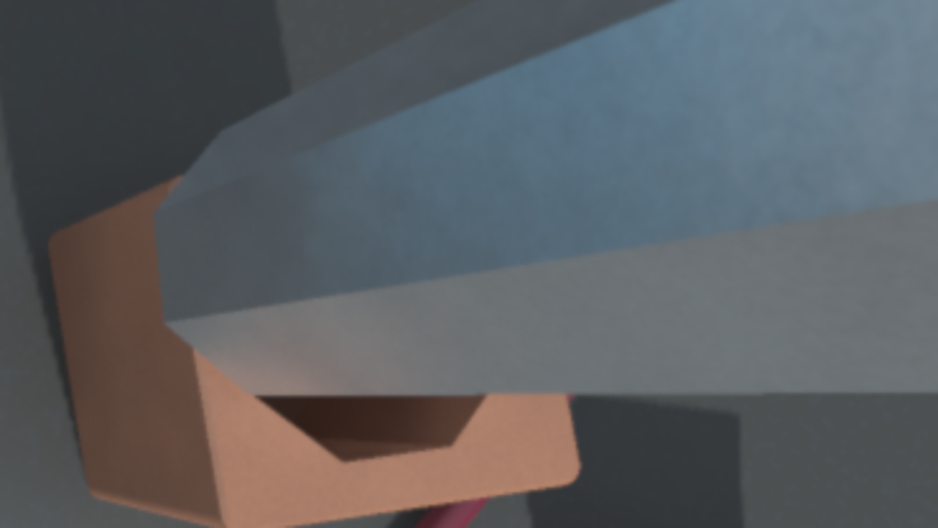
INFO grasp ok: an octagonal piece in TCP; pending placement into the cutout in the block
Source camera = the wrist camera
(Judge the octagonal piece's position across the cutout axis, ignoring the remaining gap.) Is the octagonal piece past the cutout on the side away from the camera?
No
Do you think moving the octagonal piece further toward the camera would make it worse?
Yes
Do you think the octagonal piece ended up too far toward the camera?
Yes
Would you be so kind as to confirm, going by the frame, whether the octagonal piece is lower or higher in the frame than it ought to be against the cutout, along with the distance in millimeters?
Higher, 11.1 mm
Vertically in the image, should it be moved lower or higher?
Lower
